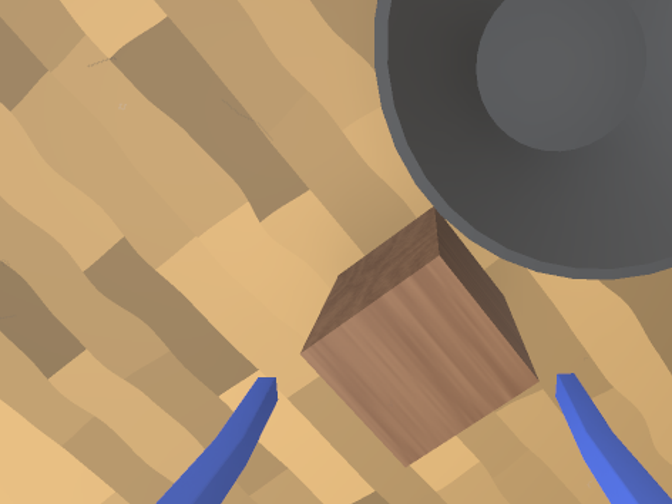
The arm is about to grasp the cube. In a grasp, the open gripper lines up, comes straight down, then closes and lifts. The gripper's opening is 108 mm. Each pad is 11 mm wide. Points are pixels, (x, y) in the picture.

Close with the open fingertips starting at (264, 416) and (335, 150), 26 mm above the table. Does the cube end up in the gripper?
No.
